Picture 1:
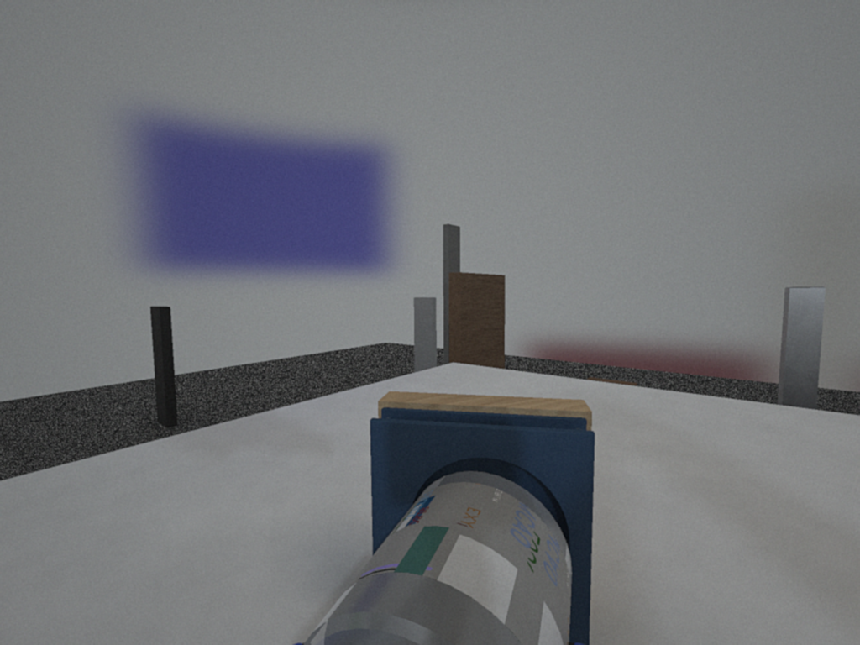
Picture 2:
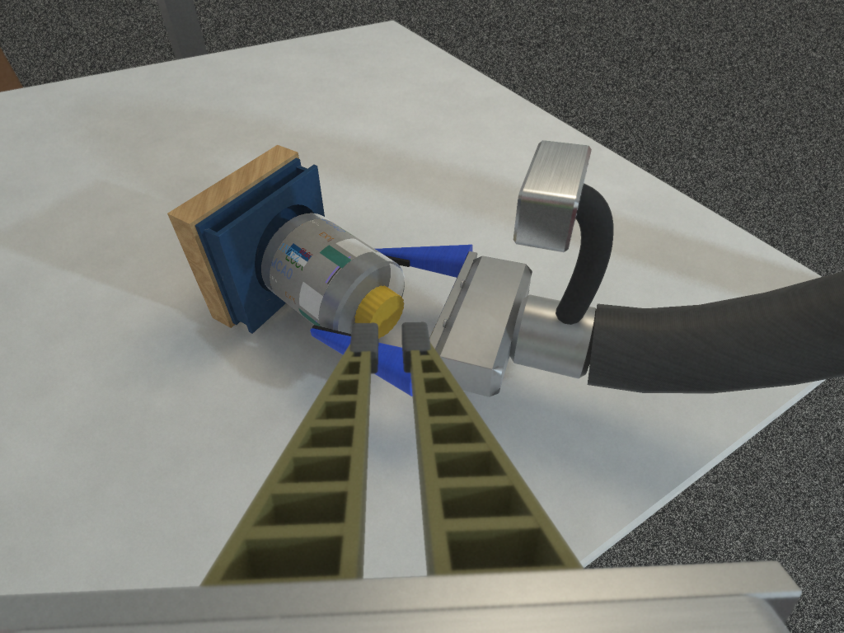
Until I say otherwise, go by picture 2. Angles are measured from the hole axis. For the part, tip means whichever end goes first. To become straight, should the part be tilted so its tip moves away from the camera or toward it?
It should be tilted so its tip moves toward the camera.

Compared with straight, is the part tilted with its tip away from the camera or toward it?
It's tilted with its tip away from the camera.

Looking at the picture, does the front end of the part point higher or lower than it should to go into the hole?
higher

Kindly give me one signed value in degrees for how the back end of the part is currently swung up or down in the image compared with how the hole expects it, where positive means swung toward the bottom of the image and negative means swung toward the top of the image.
+9°

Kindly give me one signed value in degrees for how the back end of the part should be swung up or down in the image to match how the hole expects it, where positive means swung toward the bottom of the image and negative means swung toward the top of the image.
-9°
